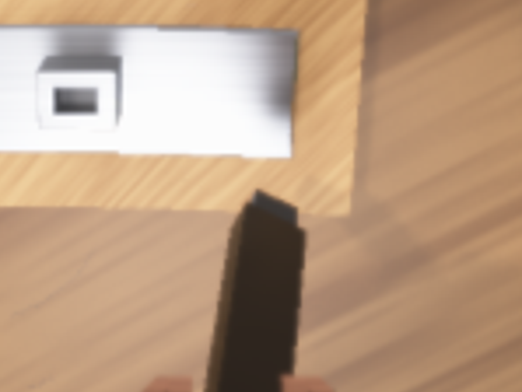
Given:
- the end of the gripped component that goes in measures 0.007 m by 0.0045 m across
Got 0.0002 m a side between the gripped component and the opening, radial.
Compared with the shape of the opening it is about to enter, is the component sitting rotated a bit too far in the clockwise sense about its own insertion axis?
Yes
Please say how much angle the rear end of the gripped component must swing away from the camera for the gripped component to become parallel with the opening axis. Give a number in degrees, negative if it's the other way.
-6
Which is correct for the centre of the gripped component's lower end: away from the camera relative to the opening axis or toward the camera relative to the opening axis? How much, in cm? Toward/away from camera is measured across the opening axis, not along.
0.78 cm away
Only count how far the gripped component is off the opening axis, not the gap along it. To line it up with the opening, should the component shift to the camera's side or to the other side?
the camera's side
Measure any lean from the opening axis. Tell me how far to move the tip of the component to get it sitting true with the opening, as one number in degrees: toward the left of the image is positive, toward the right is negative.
3°
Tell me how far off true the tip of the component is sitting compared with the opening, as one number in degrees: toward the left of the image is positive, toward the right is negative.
-3°
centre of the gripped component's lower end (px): (271, 208)
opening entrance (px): (76, 100)
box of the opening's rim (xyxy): [51, 85, 100, 116]
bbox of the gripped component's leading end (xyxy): [243, 187, 299, 230]
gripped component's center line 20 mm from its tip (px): (262, 275)
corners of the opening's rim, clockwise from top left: (51, 85), (99, 86), (100, 116), (52, 115)
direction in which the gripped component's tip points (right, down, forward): [0.09, -0.63, 0.77]
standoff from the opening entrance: 0.99 cm
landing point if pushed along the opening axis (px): (270, 185)
